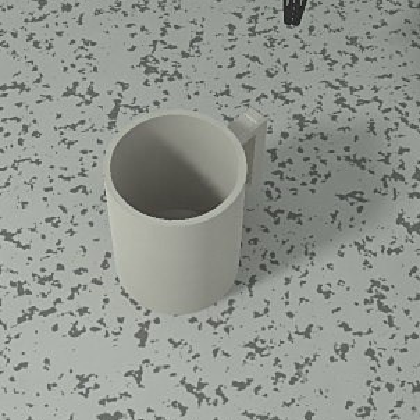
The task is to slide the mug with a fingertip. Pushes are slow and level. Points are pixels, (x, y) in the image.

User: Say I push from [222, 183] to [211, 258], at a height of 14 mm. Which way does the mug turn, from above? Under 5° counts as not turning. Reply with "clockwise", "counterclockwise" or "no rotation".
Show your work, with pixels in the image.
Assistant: In the image, it goes mostly down.
The center of mass is at [184, 214]. Projected to the push's height, it's at [185, 240].
The push's line passes right of the center of mass.
Pushing down, right of the center of mass, turns it clockwise.
Answer: clockwise
